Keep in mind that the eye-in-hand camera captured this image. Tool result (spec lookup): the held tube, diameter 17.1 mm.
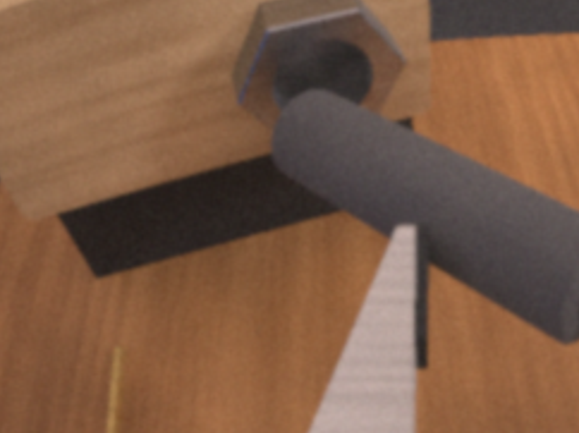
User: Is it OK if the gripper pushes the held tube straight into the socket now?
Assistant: No. Swing the held tube's rear end 29° left and 5° to the far side, pivoting on its leading end. Shift the held tube 5.7 mm right and 3.0 mm to the near side. Then guide it straight in.
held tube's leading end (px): (308, 133)
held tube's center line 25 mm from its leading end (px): (405, 186)
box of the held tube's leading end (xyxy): [271, 89, 344, 177]
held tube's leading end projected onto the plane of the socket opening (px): (299, 104)
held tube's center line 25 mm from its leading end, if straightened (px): (342, 234)
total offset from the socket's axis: 6.5 mm
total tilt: 29°
